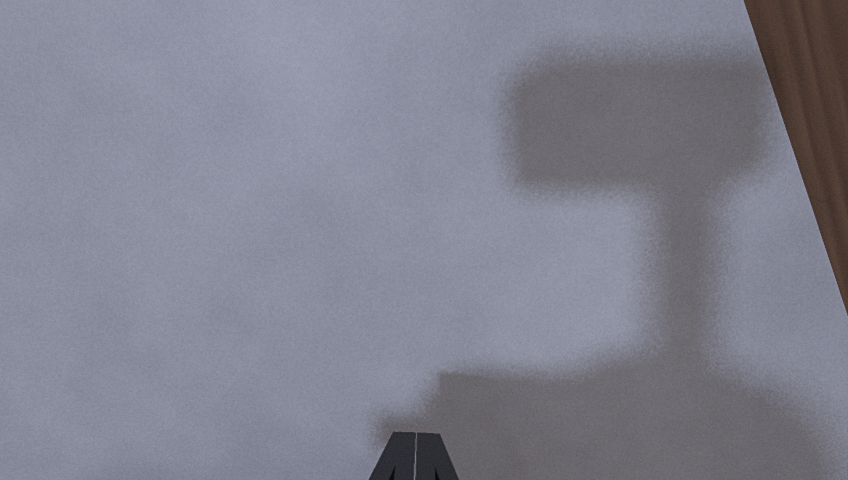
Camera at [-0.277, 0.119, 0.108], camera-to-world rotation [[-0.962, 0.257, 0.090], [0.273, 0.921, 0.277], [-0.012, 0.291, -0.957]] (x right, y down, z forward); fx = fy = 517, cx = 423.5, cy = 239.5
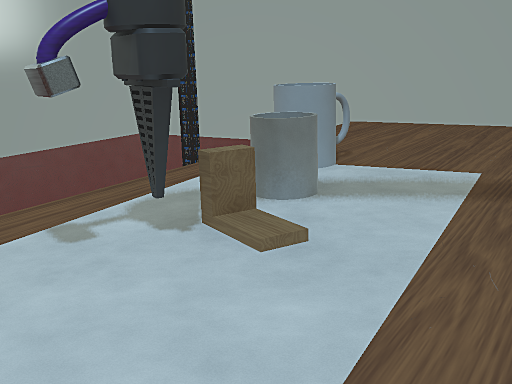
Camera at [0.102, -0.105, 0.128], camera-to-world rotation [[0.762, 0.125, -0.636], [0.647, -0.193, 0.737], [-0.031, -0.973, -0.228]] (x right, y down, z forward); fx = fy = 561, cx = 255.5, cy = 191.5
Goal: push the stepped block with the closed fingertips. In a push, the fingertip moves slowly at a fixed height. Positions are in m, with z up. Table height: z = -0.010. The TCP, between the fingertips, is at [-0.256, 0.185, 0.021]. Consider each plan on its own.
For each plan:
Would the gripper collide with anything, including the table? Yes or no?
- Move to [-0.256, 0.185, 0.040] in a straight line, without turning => No
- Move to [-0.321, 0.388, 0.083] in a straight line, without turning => No
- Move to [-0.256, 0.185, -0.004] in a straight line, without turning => No
